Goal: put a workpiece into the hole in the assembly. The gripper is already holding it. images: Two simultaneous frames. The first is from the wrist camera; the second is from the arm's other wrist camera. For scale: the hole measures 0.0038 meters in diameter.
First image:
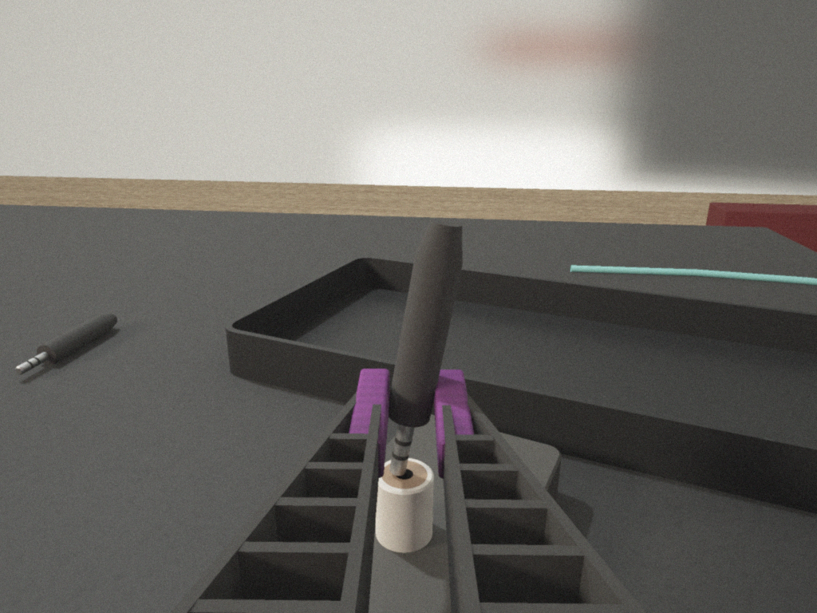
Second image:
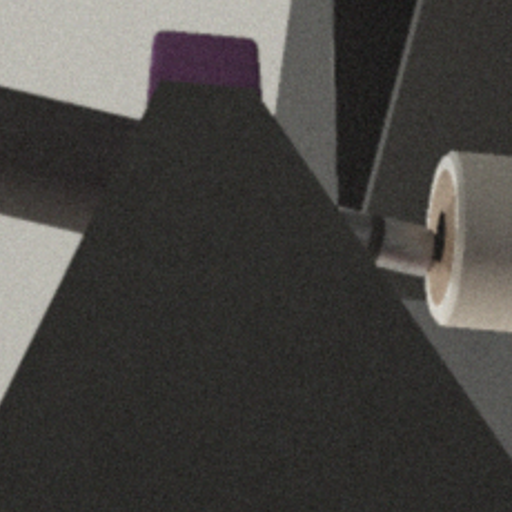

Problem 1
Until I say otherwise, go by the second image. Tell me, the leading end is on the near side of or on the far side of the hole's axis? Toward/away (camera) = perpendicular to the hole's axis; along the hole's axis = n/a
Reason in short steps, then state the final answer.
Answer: The second image: leading end at (433, 254), hole at (441, 236)
The first image: leading end at (397, 472), hole at (404, 474)
Let g be the gap along the axis, d the offset away from the second image's camera, and s the offset downward in the second image
s ≈ 1.3 mm
In the second image it looks 0.5 mm out along the axis: 0.98 g + 0.19 d = 0.5
In the first image it looks -1.5 mm across the axis (right is positive): -0.49 d - 0.87 s = -1.5
Solving: g = 0.4 mm, d = 0.8 mm
Answer: Far side

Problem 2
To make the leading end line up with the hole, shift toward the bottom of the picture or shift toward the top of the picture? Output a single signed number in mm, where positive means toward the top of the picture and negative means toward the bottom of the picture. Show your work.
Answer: Leading end at (433, 254), hole at (441, 236)
Gap along the axis ≈ 0.3 mm
Pushed straight in, it lands at (437, 254)
Its miss has a component of 17.9 px toward the bottom of the picture
Scale that way ≈ 14.06 px/mm
Offset = 17.9 / 14.06 = 1.3 mm
Answer: 1.3

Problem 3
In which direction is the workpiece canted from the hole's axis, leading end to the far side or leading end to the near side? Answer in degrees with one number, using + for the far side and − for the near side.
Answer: 5

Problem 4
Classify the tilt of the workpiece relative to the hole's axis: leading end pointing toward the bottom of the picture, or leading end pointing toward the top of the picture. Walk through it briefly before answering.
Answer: Leading end at (433, 254)
30 mm back along its center line: (29, 156)
If it were straight, that would be at (19, 216)
The difference has a component of 59.8 px toward the top of the picture
At about 14.18 px/mm, that's 59.8 / 14.18 = 4.2 mm
Its rear end leans asin(4.2 / 30) = 8° that way, so its leading end points toward the bottom of the picture
Answer: Down
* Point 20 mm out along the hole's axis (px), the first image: (404, 389)
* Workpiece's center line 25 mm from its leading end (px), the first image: (417, 366)
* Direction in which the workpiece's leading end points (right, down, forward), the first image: [-0.17, 0.92, 0.35]
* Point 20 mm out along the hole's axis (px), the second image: (164, 211)
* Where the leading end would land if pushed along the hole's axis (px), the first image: (397, 473)
